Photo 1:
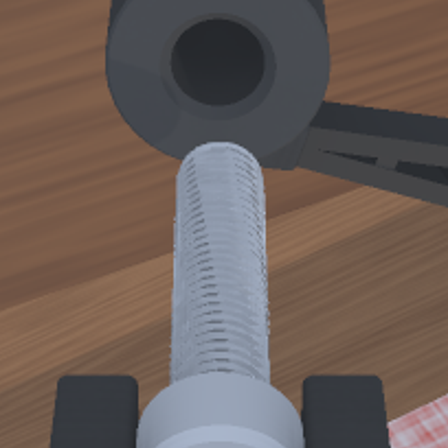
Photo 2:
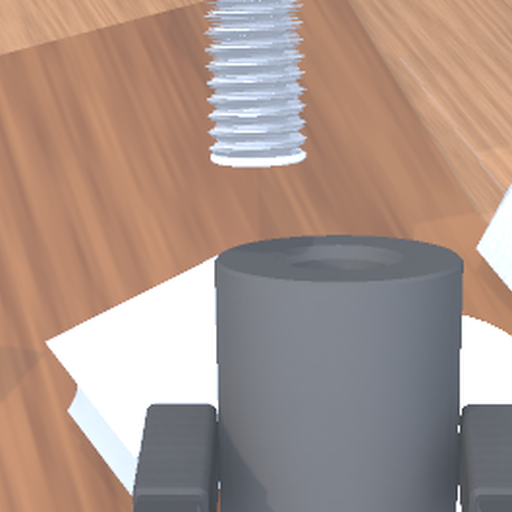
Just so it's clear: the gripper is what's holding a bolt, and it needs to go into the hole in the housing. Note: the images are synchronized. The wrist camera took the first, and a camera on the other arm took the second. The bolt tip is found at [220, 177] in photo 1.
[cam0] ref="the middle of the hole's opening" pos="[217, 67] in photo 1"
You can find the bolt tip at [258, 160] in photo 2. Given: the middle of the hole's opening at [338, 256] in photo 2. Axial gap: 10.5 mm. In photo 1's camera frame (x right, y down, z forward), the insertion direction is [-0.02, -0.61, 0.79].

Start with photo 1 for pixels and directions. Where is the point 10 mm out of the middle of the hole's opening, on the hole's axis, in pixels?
[217, 107]

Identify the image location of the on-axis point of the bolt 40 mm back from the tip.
[220, 385]

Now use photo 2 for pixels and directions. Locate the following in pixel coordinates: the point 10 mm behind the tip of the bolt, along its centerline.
[254, 58]

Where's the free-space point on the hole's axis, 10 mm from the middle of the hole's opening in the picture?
[338, 161]

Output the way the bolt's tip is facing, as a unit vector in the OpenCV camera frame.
[0.02, 0.95, 0.32]

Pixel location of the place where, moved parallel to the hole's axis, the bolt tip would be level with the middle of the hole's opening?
[260, 262]

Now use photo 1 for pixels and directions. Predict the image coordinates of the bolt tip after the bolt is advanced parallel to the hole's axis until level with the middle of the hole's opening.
[220, 134]

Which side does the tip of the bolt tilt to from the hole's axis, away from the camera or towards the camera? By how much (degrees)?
towards, 1°

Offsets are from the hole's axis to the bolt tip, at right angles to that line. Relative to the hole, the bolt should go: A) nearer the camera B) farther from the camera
A

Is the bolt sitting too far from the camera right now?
Yes

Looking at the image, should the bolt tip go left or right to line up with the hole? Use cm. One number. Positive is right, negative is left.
-0.03

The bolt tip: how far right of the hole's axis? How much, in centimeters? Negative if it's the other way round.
+0.03

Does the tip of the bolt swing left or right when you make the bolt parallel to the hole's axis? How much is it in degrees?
0°
